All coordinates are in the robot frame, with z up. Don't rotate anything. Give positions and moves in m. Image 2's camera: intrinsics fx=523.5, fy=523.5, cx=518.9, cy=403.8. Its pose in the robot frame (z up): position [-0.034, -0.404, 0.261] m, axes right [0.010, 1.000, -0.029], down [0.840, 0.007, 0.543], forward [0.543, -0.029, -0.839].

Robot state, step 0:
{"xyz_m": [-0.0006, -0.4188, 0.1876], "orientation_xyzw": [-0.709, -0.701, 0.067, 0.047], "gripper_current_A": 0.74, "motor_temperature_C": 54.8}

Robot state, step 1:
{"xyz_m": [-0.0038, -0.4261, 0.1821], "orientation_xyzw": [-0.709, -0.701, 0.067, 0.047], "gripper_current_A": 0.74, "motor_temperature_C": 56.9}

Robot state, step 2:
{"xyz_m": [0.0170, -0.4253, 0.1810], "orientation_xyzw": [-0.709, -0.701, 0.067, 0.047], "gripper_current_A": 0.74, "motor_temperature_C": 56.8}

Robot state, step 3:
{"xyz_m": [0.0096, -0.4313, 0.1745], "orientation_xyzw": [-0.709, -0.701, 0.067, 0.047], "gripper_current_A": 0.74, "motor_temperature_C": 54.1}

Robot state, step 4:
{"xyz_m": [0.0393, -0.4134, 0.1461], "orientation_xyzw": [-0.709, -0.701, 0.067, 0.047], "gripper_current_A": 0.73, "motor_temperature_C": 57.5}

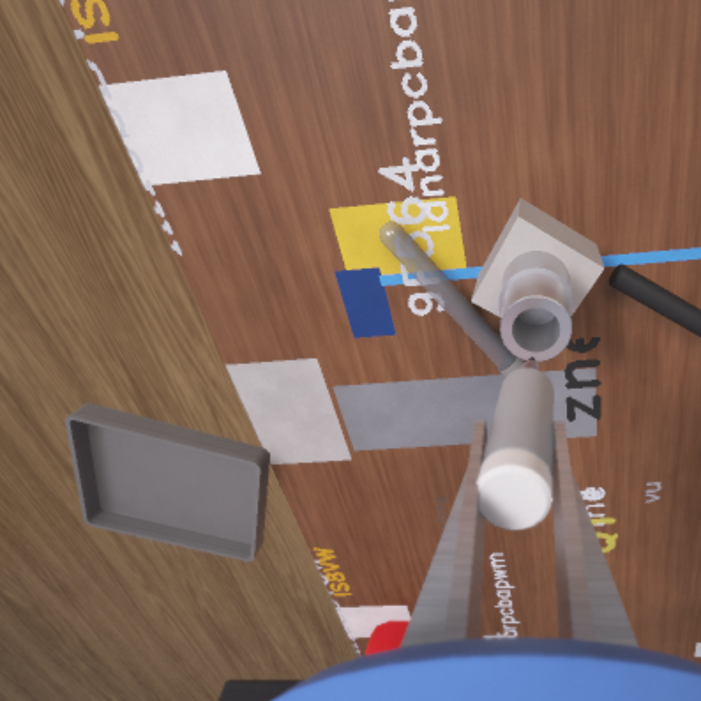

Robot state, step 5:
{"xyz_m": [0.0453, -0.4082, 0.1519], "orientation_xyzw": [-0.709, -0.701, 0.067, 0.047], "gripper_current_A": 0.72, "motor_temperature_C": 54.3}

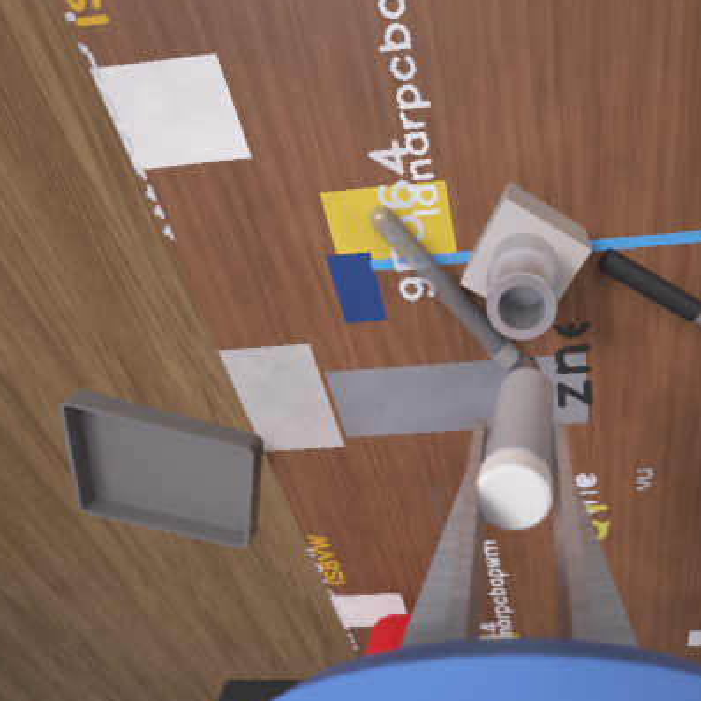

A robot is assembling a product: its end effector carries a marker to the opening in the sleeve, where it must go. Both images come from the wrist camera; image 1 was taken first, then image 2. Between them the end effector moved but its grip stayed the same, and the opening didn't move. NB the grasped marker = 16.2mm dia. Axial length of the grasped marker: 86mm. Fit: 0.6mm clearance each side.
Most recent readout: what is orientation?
[-0.709, -0.701, 0.067, 0.047]
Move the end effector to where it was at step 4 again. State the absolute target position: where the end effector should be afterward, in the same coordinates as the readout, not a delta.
[0.0393, -0.4134, 0.1461]
